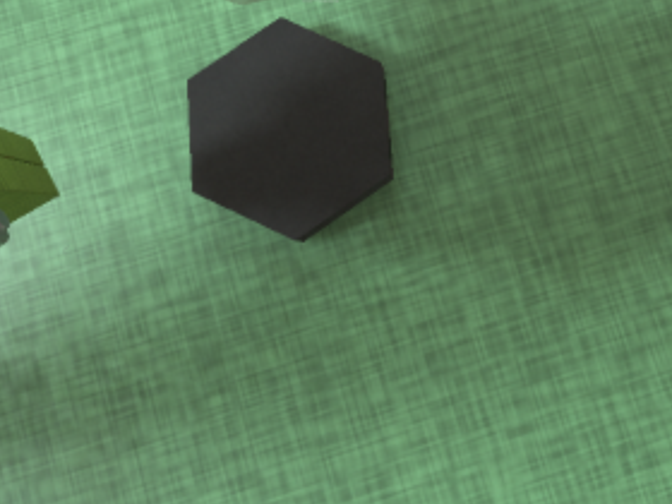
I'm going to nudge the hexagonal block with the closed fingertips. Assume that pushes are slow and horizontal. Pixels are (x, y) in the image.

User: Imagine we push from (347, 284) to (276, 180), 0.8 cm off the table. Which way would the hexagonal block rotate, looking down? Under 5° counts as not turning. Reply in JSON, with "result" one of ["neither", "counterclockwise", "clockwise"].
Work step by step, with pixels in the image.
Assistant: In the image, it goes mostly up.
The center of mass is at (292, 130).
The push's line passes left of the center of mass.
Pushing up, left of the center of mass, turns it clockwise.
Answer: {"result": "clockwise"}
